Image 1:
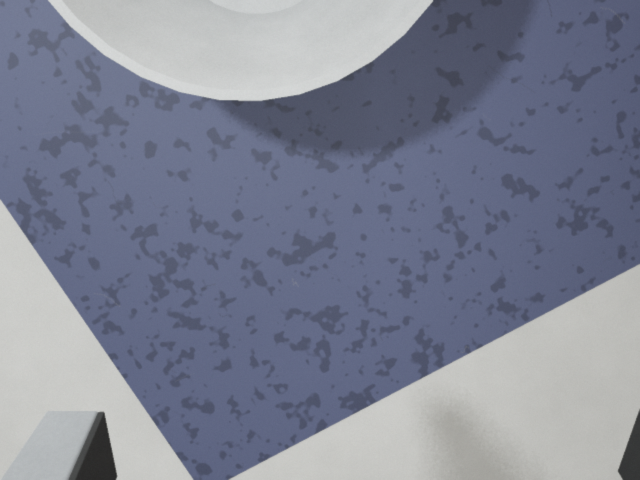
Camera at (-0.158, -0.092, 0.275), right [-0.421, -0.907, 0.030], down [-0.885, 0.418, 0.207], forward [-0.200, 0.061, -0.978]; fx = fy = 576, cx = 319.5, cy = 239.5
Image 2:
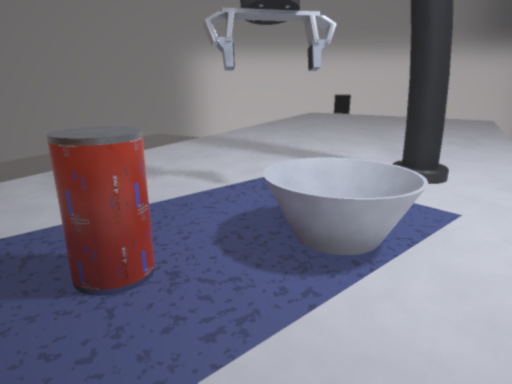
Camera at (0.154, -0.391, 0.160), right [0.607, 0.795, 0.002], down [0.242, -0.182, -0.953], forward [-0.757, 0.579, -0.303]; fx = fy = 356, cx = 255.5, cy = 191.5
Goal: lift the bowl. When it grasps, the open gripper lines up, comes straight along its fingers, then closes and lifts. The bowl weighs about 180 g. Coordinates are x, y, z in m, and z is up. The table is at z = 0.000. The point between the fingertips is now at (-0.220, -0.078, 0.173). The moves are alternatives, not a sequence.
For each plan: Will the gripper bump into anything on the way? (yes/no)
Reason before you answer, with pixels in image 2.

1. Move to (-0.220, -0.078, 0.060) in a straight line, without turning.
Path of the gripper's tip: (273, 68) to (271, 154)
Height above the table: 0.173 m to 0.060 m
Nothing is in the way.
Answer: no

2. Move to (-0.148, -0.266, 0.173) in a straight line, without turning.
Path of the gripper's tip: (273, 68) to (154, 63)
Height above the table: 0.173 m to 0.173 m
Nothing is in the way.
Answer: no

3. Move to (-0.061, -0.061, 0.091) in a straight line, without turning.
Path of the gripper's tip: (273, 68) to (380, 148)
Height above the table: 0.173 m to 0.091 m
Nothing is in the way.
Answer: no
